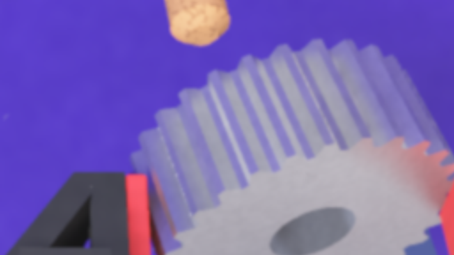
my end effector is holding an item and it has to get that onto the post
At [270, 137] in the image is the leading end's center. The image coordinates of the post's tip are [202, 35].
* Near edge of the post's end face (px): [200, 25]
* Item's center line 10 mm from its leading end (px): [306, 217]
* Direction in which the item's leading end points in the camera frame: [-0.24, -0.72, 0.65]
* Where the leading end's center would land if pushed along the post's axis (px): [247, 49]
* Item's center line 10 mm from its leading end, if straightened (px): [291, 219]

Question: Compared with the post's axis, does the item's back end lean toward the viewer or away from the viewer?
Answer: Away

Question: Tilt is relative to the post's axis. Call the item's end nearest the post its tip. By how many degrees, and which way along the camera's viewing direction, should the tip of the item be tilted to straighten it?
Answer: 3° away from the camera

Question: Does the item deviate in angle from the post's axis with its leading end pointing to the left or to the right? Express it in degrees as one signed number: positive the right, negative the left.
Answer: -8

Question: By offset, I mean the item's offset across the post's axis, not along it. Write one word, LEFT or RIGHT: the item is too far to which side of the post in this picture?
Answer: RIGHT

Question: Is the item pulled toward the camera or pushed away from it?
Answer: pushed

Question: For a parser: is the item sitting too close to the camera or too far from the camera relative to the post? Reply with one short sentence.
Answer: It is too far from the camera.
